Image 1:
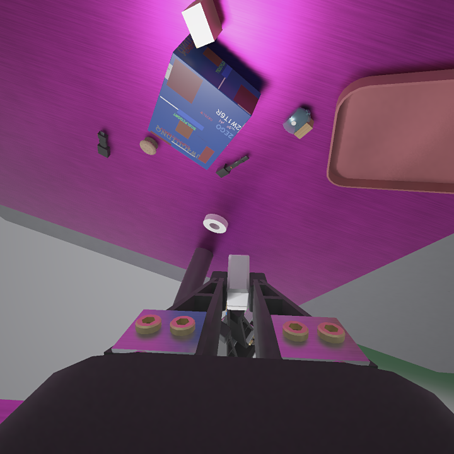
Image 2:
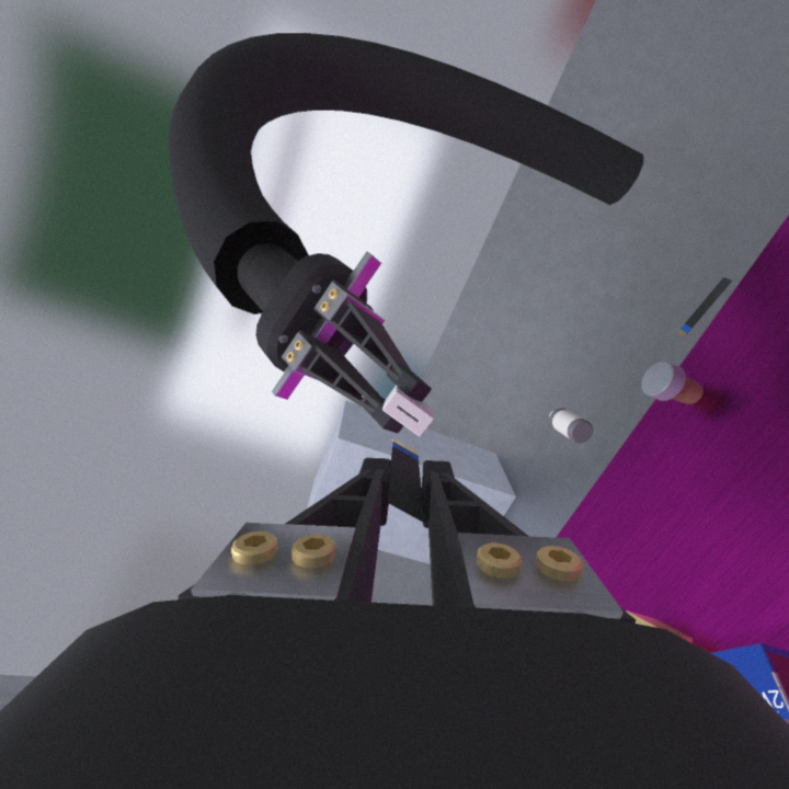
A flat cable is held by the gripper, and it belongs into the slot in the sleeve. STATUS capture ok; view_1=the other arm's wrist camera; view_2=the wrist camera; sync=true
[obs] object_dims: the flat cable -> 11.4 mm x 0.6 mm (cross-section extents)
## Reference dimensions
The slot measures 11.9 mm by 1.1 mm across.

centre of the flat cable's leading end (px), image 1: x=227, y=301
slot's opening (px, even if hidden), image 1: x=237, y=291
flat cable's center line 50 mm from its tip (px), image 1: x=228, y=324
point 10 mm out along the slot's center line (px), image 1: x=237, y=298
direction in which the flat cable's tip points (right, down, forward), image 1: [-0.02, -0.62, -0.78]
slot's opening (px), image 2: x=408, y=414
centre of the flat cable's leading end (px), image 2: x=405, y=446
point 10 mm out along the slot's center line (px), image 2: x=408, y=419
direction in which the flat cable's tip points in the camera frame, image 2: [0.01, -0.19, 0.98]
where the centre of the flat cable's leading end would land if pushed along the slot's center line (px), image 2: x=406, y=430
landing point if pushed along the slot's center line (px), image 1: x=226, y=285
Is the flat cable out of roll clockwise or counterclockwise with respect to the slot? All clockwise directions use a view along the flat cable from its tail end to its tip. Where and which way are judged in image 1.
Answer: counterclockwise
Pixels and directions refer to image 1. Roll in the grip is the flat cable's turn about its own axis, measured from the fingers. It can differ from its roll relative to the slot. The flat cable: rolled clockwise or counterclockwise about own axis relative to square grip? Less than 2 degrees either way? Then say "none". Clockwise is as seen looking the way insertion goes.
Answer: clockwise
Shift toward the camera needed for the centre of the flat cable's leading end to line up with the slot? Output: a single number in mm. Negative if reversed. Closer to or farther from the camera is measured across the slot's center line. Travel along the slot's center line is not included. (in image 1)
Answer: 3.9
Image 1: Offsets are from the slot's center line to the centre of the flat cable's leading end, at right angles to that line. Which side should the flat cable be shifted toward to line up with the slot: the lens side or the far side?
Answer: the lens side
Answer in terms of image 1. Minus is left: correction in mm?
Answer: 6.5 mm
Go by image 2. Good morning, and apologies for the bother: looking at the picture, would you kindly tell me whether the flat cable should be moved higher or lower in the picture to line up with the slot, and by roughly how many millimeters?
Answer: Higher, by 7.5 mm
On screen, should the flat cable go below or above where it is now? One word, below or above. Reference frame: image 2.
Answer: above
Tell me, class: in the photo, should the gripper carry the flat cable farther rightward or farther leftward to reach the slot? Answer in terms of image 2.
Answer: It should carry it farther rightward.
